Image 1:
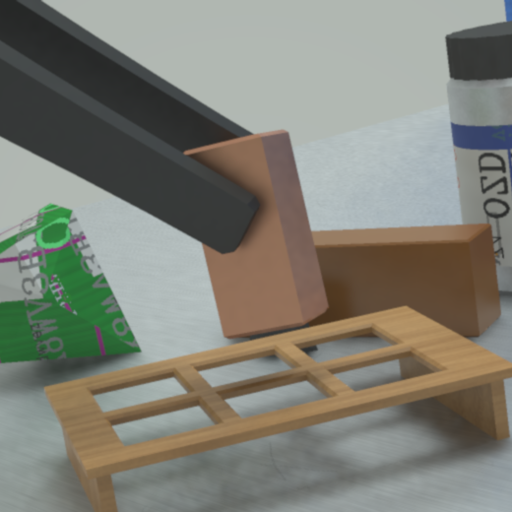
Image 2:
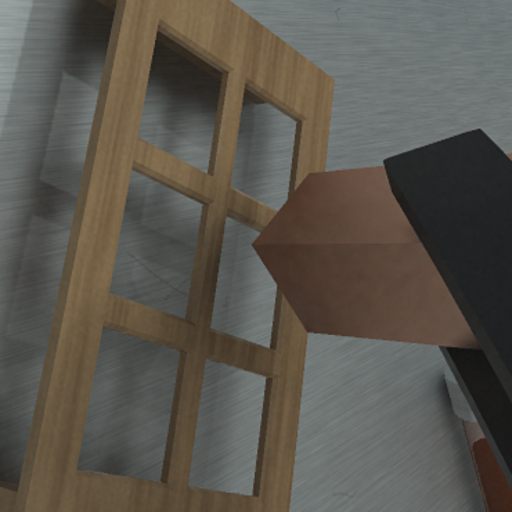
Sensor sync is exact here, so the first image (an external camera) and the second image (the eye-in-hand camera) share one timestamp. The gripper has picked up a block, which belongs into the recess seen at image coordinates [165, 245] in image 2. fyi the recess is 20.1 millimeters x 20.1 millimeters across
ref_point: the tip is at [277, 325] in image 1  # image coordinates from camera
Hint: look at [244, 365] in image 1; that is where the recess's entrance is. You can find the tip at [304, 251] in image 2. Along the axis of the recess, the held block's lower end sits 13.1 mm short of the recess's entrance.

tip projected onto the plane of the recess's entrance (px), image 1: [286, 382]
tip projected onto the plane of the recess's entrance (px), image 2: [238, 250]
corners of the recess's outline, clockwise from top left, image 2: [135, 165], [212, 204], [194, 321], [112, 292]
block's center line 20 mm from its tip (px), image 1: [257, 235]
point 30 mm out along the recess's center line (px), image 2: [335, 246]
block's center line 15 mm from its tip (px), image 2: [381, 251]
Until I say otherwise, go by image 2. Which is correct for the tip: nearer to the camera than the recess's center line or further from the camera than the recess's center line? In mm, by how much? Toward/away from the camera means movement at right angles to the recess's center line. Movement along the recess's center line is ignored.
19.7 mm further
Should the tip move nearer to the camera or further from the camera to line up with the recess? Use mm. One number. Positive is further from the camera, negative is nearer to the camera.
-19.7
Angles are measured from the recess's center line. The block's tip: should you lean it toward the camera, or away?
toward
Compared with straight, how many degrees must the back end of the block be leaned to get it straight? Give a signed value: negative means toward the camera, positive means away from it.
+10°
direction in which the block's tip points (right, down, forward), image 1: [0.23, 0.97, 0.09]
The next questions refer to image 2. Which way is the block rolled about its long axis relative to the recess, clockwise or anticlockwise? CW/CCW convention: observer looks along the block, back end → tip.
clockwise
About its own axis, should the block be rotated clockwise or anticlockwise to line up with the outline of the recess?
anticlockwise
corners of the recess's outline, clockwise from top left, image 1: [192, 364], [273, 346], [298, 366], [213, 386]
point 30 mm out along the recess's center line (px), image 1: [224, 239]
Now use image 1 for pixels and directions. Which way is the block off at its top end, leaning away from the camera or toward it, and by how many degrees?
Away from the camera, 9°
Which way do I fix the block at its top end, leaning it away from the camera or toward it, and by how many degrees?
Toward the camera, 9°
